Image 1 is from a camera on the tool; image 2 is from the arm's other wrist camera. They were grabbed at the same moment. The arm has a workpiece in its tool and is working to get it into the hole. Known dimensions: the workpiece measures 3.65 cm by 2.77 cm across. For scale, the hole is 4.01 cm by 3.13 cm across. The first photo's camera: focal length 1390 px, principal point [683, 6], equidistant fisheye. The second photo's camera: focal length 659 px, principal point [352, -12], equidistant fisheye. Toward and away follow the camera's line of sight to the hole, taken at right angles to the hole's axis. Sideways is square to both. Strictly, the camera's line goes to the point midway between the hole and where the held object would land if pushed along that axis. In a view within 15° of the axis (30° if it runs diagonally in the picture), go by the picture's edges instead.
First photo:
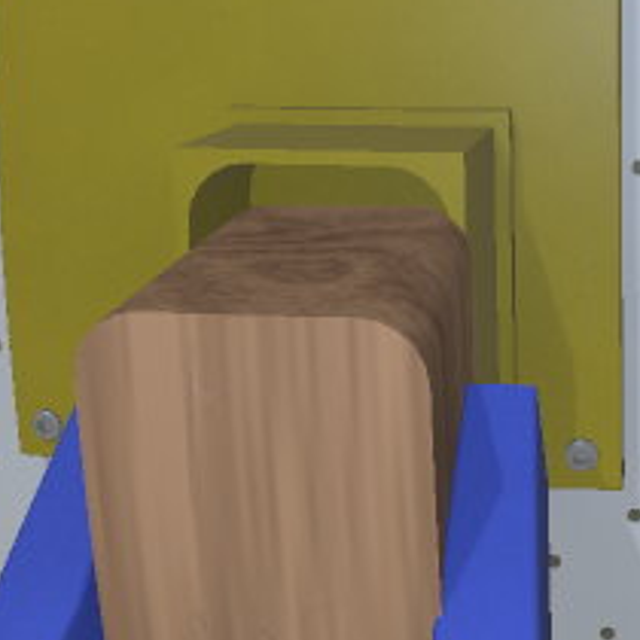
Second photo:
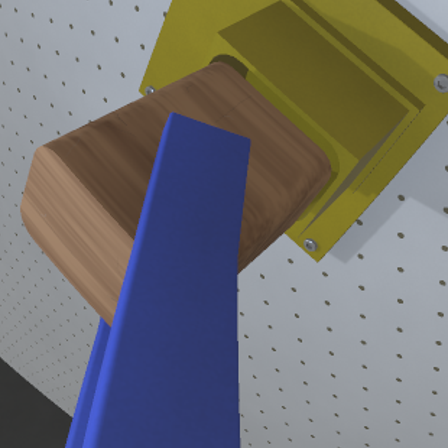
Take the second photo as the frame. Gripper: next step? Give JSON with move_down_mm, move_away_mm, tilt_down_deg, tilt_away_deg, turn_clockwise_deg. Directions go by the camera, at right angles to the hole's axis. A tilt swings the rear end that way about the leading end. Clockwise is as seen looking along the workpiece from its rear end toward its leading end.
{"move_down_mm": -0.2, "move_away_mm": 5.2, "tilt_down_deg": 2, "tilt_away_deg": 5, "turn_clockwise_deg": 0}
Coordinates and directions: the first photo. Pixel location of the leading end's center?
[347, 368]
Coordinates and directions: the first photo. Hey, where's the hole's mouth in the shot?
[321, 336]
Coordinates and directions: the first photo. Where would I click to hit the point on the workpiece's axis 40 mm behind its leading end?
[279, 502]
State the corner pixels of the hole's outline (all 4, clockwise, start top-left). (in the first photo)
[185, 161], [449, 167], [460, 503], [206, 488]
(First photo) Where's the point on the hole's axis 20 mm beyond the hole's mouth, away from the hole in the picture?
[272, 386]
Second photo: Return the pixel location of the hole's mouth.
[257, 141]
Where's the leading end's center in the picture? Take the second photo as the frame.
[250, 147]
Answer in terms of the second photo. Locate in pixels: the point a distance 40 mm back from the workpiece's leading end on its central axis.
[123, 233]
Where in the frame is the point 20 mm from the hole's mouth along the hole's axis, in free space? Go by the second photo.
[202, 182]
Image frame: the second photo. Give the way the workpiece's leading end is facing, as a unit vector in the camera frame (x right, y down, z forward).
[0.46, -0.21, 0.86]
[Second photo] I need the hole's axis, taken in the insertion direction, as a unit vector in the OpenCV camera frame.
[0.50, -0.28, 0.82]
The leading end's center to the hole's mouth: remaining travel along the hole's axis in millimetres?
7.5 mm
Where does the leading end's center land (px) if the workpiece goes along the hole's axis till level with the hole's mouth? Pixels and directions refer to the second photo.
[269, 133]
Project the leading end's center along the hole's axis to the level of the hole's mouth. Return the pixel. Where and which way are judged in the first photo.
[363, 350]
